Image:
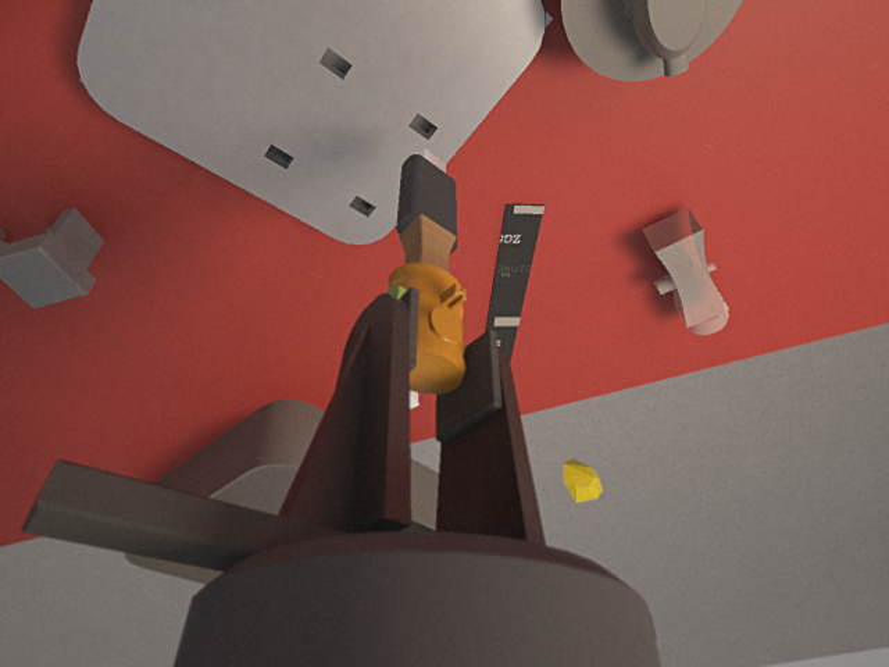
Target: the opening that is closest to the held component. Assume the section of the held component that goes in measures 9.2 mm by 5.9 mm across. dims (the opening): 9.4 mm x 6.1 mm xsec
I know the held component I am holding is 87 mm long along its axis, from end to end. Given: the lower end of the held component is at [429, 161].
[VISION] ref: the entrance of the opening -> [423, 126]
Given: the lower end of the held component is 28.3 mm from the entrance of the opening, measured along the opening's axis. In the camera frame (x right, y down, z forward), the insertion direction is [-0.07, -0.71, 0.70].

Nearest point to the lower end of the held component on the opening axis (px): [426, 164]
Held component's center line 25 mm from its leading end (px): [428, 208]
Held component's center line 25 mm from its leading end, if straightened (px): [433, 202]
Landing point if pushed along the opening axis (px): [426, 124]
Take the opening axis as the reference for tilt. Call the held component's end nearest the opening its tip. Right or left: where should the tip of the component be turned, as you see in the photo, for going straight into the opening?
left
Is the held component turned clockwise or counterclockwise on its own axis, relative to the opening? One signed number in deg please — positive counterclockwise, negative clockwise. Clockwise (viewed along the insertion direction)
-2
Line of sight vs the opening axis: 25 degrees
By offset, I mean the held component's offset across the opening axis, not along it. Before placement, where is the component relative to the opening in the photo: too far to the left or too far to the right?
It's too far to the right.
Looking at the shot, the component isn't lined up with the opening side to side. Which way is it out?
Right
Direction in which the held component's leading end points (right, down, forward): [0.00, -0.77, 0.64]
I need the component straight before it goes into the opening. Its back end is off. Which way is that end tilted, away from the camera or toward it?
Away from the camera.
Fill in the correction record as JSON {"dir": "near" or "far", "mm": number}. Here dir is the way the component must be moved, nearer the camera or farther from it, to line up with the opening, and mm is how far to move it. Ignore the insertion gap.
{"dir": "far", "mm": 1.0}
